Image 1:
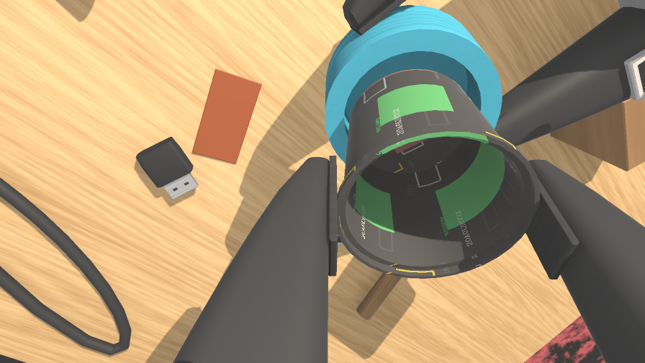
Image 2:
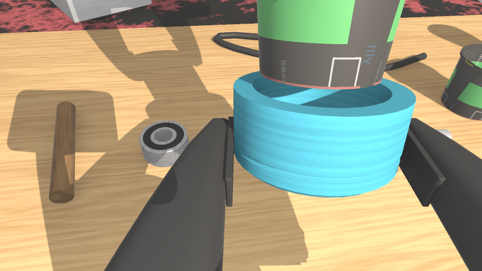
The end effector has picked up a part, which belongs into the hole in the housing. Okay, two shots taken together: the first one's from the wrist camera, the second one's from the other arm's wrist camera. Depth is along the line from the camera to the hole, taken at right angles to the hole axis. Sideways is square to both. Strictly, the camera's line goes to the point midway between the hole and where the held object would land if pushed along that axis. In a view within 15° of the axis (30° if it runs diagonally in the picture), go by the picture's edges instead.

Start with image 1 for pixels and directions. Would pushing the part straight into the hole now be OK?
Yes. It's lined up and straight, so guide it straight in.
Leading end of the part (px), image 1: [409, 126]
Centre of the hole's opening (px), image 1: [411, 117]
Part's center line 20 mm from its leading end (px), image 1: [420, 166]
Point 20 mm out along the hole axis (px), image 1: [423, 154]
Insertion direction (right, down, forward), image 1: [0.02, -0.63, 0.78]
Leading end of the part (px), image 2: [318, 73]
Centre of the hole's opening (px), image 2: [319, 85]
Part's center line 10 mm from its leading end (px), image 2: [322, 39]
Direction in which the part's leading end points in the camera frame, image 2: [-0.01, 0.91, 0.41]
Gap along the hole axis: 3.5 mm
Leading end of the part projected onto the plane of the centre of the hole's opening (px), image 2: [316, 84]
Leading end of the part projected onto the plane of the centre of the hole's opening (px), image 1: [407, 120]
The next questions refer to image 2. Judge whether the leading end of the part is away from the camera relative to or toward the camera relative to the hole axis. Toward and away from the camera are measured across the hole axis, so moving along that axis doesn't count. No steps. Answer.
Away
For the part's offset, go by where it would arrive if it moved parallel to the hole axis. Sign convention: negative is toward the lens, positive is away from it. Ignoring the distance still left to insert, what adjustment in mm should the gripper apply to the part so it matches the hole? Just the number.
-1.4
